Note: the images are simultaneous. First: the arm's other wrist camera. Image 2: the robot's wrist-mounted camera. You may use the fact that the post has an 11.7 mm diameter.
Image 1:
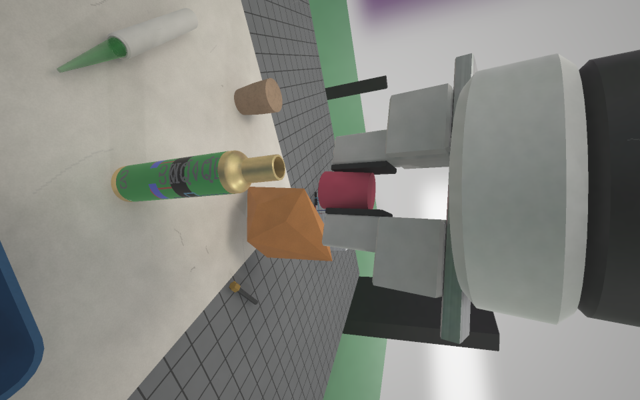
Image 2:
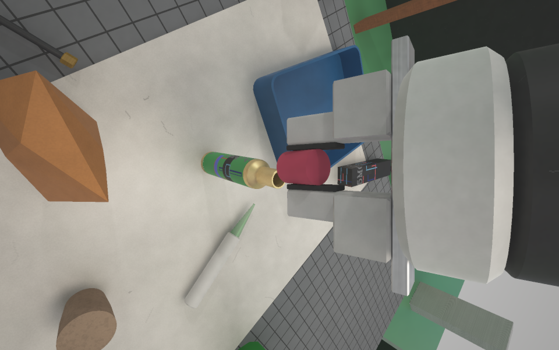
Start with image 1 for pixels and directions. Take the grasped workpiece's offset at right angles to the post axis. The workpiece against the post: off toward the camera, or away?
away
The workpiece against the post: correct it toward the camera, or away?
toward the camera
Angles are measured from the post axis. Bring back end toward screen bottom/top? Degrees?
Toward screen top, 7°
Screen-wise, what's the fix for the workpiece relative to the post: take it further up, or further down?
Take it further up on the screen.
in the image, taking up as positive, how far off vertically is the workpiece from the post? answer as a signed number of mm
-12.0 mm
